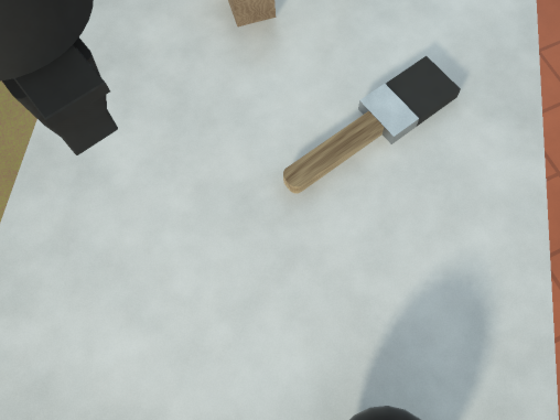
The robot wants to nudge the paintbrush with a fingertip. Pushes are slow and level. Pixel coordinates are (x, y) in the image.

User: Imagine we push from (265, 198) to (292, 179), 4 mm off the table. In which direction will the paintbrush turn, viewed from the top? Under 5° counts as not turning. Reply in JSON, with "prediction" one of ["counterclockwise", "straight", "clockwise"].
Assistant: {"prediction": "straight"}
